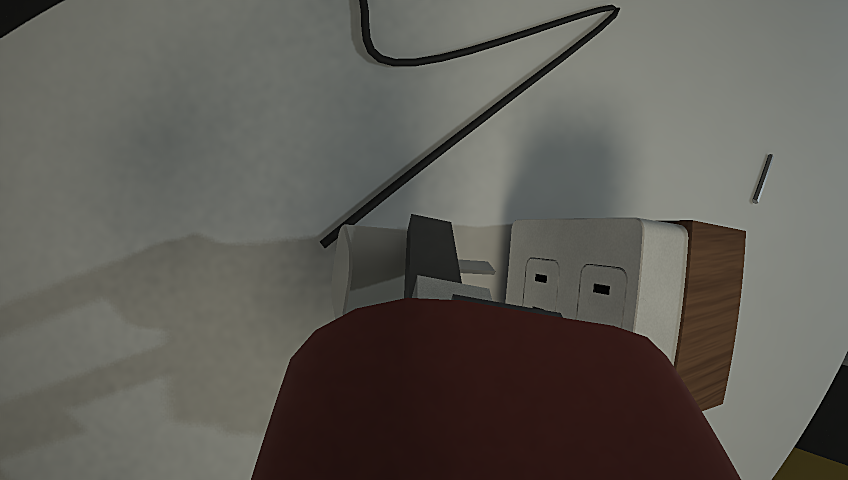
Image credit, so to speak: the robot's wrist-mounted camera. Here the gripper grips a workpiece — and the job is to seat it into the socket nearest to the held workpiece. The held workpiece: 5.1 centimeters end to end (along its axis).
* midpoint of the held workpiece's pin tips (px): (486, 283)
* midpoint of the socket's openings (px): (539, 294)
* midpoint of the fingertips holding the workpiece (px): (416, 274)
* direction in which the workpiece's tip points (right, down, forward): [0.94, 0.07, 0.33]
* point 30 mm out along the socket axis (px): (469, 293)
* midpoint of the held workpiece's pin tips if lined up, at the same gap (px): (480, 293)
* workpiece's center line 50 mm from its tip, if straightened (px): (342, 277)
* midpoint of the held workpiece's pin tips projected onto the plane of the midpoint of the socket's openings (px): (545, 285)
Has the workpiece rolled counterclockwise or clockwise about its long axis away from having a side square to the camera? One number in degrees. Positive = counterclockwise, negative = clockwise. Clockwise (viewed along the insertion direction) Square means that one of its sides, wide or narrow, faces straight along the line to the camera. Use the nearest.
-32
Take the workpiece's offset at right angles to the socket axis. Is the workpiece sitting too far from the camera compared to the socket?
No
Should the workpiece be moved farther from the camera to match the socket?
Yes
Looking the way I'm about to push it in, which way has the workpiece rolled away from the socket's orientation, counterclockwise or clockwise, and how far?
Clockwise, 26°.
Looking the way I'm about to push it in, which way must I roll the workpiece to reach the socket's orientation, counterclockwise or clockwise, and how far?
Counterclockwise, 26°.
